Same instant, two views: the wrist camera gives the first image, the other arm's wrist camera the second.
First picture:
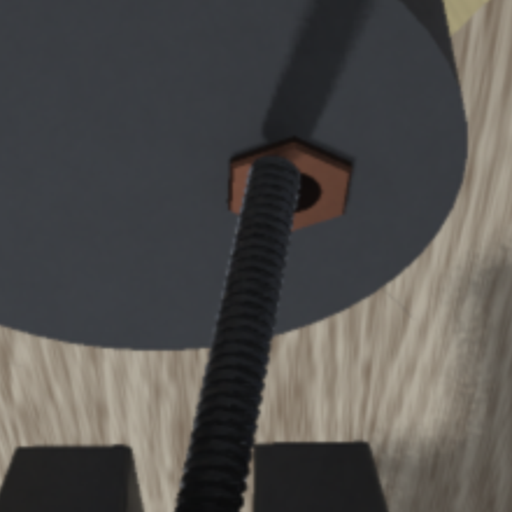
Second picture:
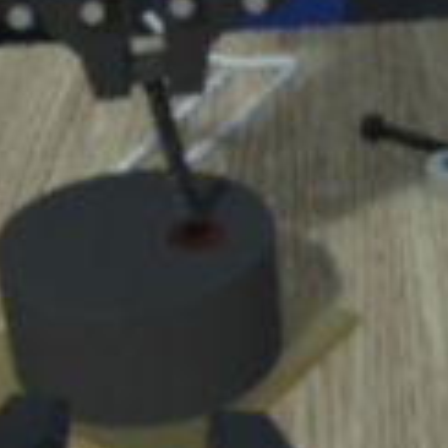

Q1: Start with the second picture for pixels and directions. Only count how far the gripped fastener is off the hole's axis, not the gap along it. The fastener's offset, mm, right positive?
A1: -0.7 mm
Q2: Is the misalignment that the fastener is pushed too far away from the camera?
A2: Yes
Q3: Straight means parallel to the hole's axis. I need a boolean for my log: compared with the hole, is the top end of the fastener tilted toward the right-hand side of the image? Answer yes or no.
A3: no
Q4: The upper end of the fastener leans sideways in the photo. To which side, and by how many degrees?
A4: Left, 9°
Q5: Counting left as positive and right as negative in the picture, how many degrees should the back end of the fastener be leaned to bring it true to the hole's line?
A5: -9°
